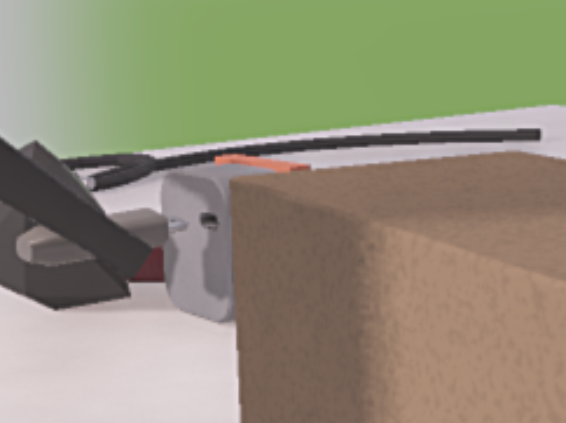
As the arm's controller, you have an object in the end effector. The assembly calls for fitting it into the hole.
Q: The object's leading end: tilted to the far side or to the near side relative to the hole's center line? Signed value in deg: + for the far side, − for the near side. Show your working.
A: If it were straight, the object would be seen about 63° from end-on
It's seen about 57° from end-on
Its back end leans 63 - 57 = 6° to the near side, so its leading end points to the far side
Final answer: 6
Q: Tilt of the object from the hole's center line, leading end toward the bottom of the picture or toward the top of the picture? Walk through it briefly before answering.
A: Leading end at (179, 222)
30 mm back along its center line: (78, 239)
If it were straight, that would be at (72, 235)
The difference has a component of 4.8 px toward the bottom of the picture
At about 4.01 px/mm, that's 4.8 / 4.01 = 1.2 mm
Its back end leans asin(1.2 / 30) = 2° that way, so its leading end points toward the top of the picture
Final answer: up
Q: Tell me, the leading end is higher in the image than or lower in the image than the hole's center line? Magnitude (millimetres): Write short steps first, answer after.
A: Leading end at (179, 222), hole at (208, 220)
Gap along the axis ≈ 8.6 mm
Pushed straight in, it lands at (209, 218)
Its miss has a component of 2.7 px toward the top of the picture
Scale that way ≈ 3.88 px/mm
Offset = 2.7 / 3.88 = 0.7 mm
Final answer: 0.7 mm higher
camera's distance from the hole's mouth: 44.4 cm
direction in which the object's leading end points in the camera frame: [0.88, -0.17, 0.43]
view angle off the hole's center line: 62°
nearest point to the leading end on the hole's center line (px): (179, 224)
